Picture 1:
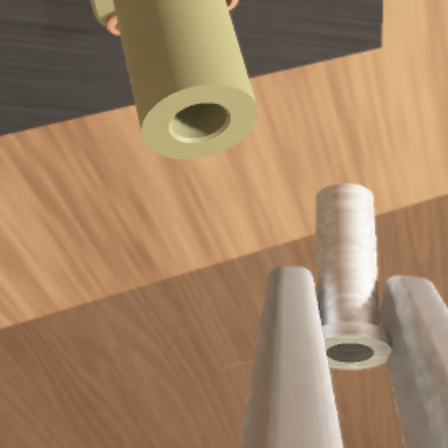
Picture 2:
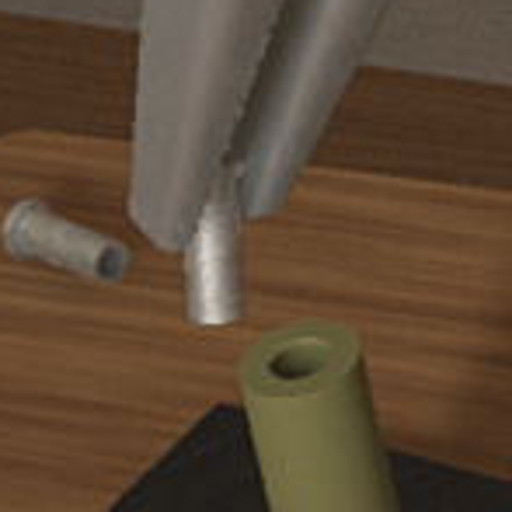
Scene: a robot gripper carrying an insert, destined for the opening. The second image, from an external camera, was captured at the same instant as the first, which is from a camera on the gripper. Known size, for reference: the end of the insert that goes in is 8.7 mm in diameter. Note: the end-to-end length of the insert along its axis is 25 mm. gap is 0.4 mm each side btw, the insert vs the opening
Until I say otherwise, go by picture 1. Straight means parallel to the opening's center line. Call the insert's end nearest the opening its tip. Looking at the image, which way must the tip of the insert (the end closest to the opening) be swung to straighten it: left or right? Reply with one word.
left
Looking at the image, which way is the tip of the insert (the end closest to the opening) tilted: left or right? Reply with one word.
right
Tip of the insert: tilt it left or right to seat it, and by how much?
Left by 14°
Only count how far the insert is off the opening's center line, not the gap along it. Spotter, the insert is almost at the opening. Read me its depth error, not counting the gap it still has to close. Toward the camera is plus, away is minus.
+1.8 mm
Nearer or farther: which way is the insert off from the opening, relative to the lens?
Nearer
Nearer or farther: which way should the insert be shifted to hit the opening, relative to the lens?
Farther
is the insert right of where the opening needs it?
yes
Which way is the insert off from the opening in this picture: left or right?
right
